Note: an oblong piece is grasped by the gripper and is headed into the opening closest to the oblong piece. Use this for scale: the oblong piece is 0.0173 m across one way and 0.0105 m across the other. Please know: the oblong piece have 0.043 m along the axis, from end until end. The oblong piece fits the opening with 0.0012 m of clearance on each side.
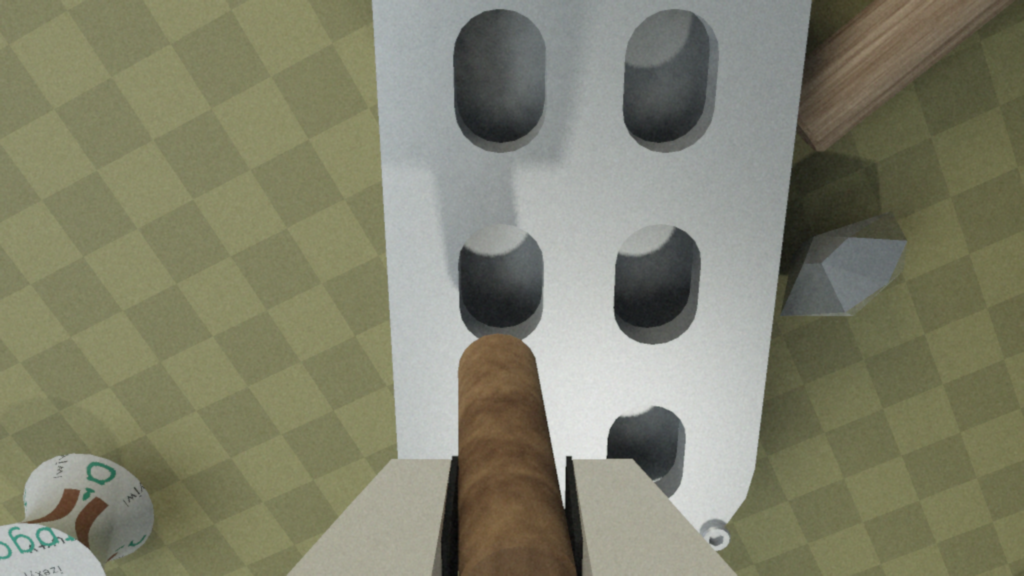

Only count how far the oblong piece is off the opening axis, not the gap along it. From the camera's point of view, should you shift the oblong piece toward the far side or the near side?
The near side
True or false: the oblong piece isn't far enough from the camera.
False
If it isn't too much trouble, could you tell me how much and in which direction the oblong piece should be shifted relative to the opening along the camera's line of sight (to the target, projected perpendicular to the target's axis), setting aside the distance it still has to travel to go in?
6.9 mm toward the camera
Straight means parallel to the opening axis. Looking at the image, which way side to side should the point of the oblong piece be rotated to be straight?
Right
